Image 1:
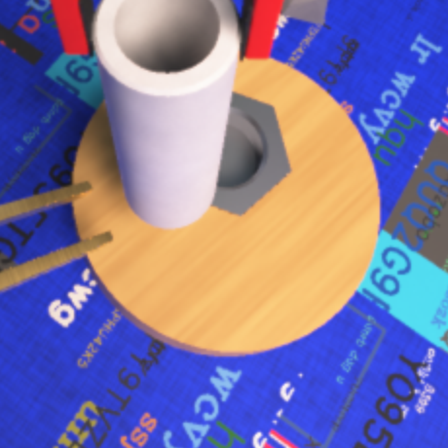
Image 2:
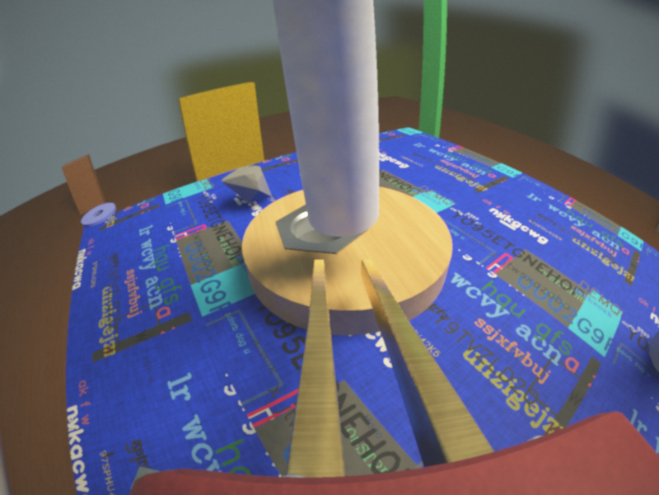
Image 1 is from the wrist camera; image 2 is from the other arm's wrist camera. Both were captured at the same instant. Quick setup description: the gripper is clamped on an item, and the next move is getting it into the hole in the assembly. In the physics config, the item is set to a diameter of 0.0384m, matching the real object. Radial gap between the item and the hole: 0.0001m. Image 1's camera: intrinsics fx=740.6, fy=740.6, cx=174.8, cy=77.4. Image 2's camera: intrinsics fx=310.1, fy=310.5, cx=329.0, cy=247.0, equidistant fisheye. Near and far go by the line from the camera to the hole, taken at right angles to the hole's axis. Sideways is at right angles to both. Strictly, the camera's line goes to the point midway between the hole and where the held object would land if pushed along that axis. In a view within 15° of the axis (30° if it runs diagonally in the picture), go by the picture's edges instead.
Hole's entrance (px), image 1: (224, 146)
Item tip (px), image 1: (169, 183)
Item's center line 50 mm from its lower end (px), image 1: (168, 140)
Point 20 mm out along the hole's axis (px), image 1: (232, 131)
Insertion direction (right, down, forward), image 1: [-0.12, 0.42, 0.90]
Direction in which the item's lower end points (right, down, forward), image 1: [0.00, 0.43, 0.90]
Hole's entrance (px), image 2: (320, 224)
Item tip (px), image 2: (343, 212)
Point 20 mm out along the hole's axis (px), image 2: (318, 199)
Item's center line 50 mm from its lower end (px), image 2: (335, 125)
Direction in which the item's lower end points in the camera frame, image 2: [0.09, 0.72, 0.69]
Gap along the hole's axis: 33 mm
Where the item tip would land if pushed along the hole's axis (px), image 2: (343, 259)
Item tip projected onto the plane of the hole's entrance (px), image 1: (161, 204)

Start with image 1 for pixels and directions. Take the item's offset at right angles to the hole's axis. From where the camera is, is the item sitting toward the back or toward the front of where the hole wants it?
front

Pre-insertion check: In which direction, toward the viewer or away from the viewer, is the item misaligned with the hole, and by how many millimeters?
Toward the viewer, 39 mm

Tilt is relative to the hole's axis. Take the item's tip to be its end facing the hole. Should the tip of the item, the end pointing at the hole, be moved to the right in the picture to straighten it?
No

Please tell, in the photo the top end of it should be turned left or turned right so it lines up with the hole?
right
